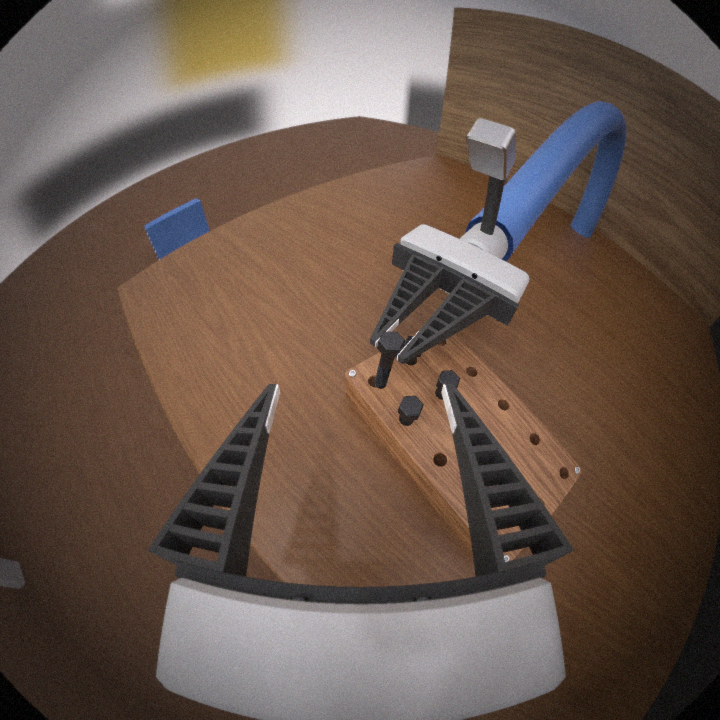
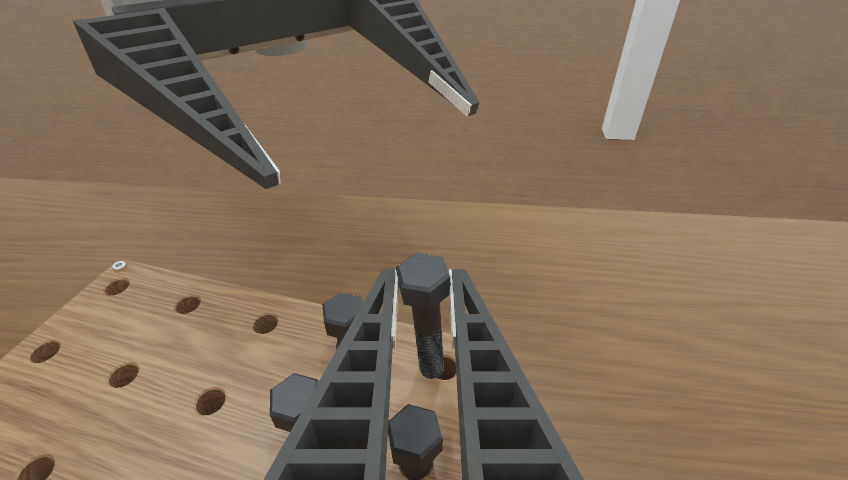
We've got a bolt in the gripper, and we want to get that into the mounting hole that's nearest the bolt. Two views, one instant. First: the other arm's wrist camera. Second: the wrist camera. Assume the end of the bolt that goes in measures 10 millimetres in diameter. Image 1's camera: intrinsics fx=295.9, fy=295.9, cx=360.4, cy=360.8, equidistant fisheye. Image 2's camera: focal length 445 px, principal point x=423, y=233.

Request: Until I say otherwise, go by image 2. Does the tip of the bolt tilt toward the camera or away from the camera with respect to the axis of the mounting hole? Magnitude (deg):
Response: away, 1.9 degrees

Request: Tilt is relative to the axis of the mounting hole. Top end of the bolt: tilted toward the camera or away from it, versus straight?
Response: Toward

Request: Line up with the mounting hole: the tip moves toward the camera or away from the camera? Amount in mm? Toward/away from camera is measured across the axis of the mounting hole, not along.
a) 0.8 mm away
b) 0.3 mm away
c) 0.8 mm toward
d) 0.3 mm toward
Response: a

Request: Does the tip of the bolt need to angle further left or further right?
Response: Further left

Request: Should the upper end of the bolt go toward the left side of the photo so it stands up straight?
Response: No

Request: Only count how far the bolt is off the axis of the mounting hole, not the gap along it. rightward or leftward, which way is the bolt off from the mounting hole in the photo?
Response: leftward

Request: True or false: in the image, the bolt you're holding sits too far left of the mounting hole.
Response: True
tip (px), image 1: x=380, y=383
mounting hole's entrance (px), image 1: x=374, y=381
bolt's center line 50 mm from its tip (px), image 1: x=390, y=346
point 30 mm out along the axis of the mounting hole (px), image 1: x=377, y=359
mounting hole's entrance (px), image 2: x=444, y=367
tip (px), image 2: x=431, y=368
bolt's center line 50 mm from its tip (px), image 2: x=423, y=284
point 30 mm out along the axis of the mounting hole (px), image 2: x=445, y=319
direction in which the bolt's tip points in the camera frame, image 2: [0.06, 0.74, 0.67]
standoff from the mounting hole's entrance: 0.4 mm
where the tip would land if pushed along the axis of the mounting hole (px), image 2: x=431, y=368
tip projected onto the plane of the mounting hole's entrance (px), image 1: x=380, y=384
